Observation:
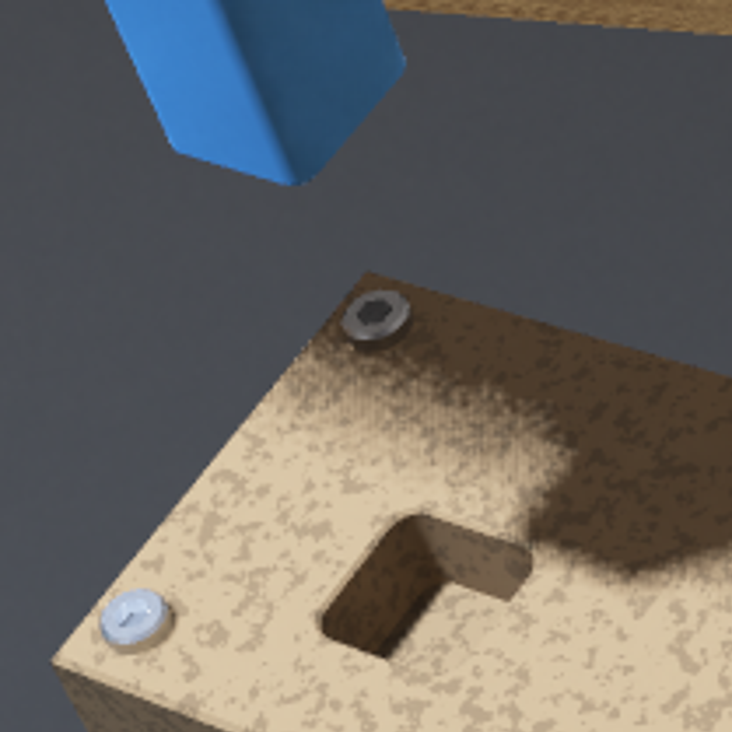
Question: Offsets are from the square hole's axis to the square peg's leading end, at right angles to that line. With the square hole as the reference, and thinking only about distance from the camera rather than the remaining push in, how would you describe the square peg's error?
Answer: Further from the camera than the target
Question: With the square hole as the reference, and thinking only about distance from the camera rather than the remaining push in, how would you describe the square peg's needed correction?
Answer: Closer to the camera
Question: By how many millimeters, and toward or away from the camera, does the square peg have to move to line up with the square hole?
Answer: 3 mm toward the camera.
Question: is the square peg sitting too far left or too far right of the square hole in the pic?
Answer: too far right
